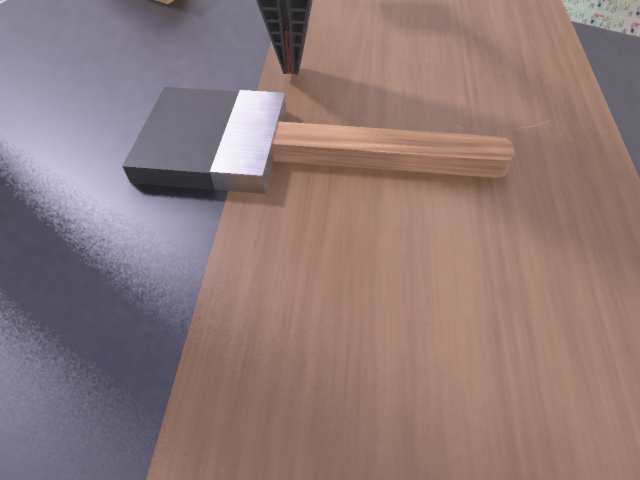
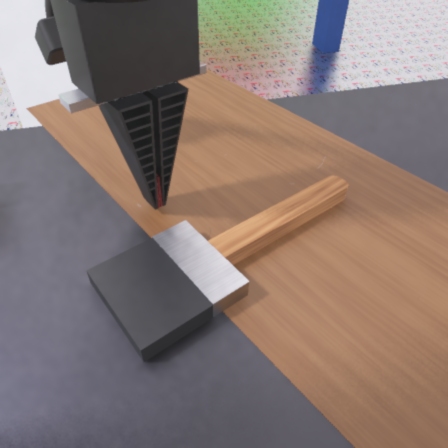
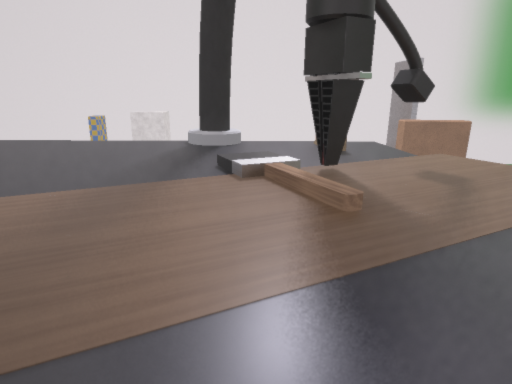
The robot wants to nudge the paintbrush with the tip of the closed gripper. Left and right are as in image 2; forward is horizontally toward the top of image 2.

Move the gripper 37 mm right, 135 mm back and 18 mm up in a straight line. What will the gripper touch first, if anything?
The paintbrush
